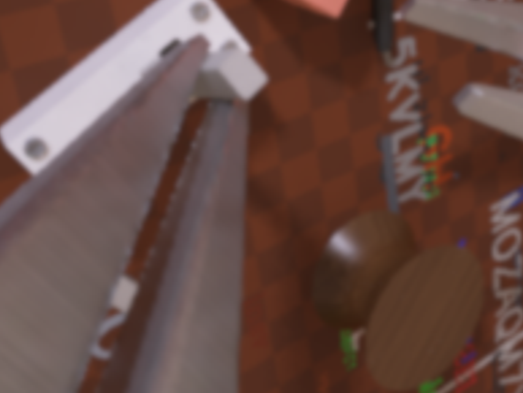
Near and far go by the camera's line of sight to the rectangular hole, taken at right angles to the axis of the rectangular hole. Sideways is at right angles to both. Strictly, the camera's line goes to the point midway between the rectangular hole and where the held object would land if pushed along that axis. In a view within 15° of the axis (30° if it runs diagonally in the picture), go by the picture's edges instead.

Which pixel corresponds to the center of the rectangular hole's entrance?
[178, 58]
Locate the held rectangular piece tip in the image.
[158, 76]
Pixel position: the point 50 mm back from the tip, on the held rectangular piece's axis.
[208, 74]
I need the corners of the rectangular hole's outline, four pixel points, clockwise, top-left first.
[156, 53], [177, 35], [199, 62], [179, 80]
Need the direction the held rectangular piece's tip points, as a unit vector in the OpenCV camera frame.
[-0.51, 0.05, 0.86]
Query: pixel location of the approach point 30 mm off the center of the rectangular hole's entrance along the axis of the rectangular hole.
[206, 67]
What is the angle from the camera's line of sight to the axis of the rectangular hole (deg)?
16°
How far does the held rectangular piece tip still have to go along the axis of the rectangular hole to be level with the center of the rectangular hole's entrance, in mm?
Hard to tell from this far: probably 0 to 6 mm. A closer look would help.
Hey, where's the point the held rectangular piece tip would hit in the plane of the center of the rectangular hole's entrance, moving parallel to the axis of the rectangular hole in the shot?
[157, 76]
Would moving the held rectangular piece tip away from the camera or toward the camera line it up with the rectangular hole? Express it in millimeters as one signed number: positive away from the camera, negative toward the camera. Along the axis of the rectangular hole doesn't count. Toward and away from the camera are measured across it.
4.2
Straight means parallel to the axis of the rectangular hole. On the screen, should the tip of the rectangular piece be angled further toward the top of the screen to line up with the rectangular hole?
Yes
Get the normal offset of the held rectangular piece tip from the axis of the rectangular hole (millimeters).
8.9 mm
